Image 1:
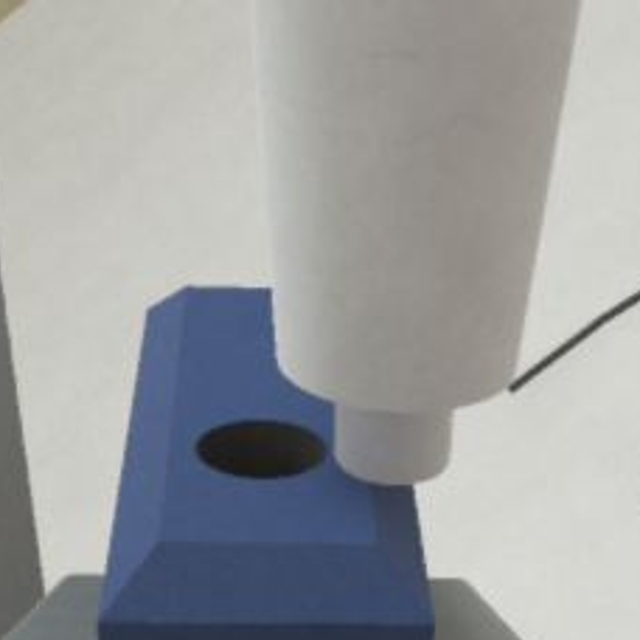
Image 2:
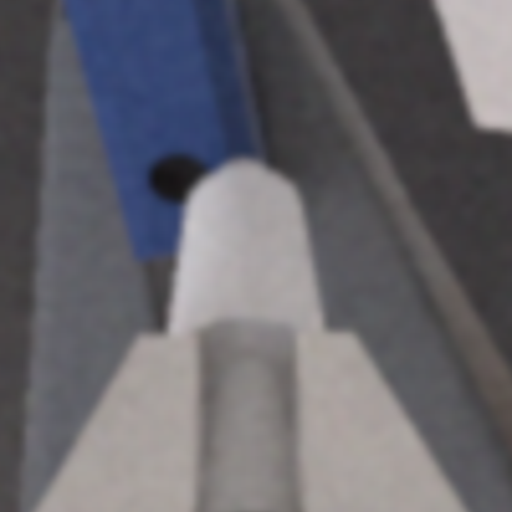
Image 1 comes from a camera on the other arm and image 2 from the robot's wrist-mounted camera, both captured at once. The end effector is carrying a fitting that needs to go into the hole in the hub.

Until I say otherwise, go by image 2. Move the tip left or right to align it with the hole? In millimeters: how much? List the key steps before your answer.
Tip at [244, 181], hole at [179, 179]
Gap along the axis ≈ 0.2 mm
Pushed straight in, it lands at [244, 180]
Its miss has a component of 64.4 px right
Scale that way ≈ 10.41 px/mm
Offset = 64.4 / 10.41 = 6.2 mm
=> left, 6.2 mm
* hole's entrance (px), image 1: [261, 448]
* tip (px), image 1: [392, 459]
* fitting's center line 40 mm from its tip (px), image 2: [249, 487]
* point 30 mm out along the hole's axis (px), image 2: [173, 397]
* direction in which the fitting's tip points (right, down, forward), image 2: [-0.06, -0.66, 0.75]
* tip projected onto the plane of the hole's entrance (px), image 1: [392, 462]
